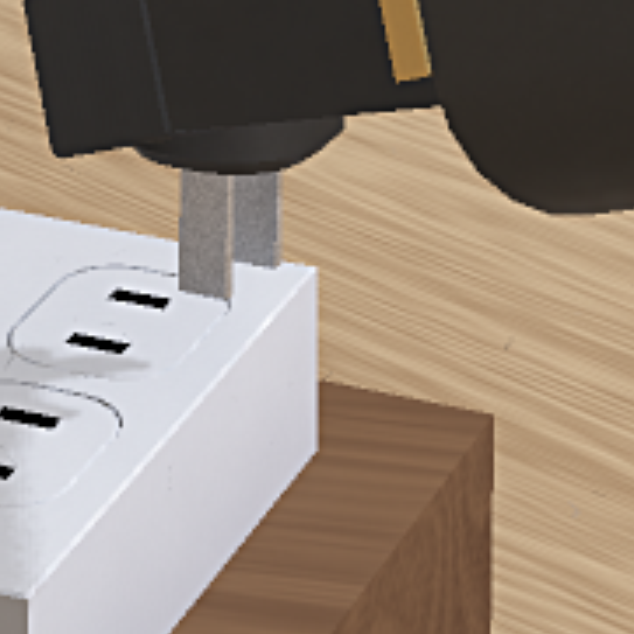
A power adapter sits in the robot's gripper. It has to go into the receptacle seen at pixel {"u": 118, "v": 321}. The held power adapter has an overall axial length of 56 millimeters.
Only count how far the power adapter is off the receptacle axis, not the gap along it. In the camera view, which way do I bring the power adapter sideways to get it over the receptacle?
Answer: To the left

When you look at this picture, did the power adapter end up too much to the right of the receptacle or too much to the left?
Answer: right

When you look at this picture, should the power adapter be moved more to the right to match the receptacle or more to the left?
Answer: left

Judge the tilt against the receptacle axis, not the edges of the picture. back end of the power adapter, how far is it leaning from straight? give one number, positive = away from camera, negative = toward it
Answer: +7°

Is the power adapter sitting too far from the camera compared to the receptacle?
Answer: No

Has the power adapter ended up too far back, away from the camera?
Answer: No

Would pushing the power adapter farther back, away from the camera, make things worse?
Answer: No

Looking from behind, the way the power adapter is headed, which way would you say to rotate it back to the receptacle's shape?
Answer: Counterclockwise.

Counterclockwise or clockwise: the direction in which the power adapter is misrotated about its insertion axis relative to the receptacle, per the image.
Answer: clockwise

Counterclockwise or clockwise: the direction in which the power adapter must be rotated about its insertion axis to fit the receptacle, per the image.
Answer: counterclockwise

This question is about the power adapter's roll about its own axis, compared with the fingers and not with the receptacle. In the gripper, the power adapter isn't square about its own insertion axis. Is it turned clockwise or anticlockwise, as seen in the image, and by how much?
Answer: anticlockwise, 28°

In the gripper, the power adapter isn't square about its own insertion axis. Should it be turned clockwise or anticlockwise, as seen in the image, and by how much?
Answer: clockwise, 28°
